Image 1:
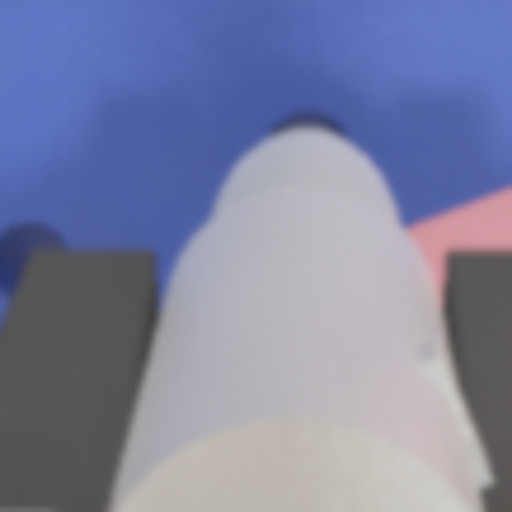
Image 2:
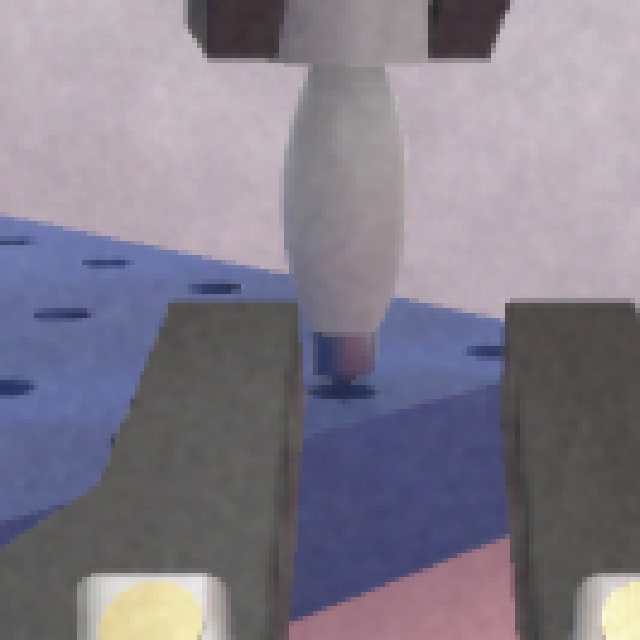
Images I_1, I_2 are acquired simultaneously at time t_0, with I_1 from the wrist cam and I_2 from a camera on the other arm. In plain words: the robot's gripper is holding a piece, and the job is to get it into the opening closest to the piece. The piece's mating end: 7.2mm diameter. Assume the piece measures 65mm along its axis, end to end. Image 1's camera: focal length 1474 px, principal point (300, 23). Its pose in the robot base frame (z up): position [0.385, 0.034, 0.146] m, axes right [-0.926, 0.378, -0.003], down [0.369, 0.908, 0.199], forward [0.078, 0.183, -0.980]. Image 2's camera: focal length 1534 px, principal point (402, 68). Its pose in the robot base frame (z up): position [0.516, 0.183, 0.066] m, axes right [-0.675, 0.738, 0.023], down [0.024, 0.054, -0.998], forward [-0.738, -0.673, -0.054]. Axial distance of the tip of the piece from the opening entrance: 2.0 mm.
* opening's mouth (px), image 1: (306, 156)
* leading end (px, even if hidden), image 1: (306, 163)
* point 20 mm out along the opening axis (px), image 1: (307, 234)
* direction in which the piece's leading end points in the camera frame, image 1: [0.01, -0.20, 0.98]
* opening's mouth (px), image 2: (343, 390)
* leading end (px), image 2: (343, 372)
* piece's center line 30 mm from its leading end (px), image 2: (346, 97)
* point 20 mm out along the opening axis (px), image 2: (346, 207)
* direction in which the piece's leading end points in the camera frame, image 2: [-0.01, 1.00, 0.06]
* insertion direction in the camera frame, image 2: [-0.02, 1.00, 0.05]
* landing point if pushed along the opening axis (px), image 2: (342, 390)
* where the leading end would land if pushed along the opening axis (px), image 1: (306, 156)
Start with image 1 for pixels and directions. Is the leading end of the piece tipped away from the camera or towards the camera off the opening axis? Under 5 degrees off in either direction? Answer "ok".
ok
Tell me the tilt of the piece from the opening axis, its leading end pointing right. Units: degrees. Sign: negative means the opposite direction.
1
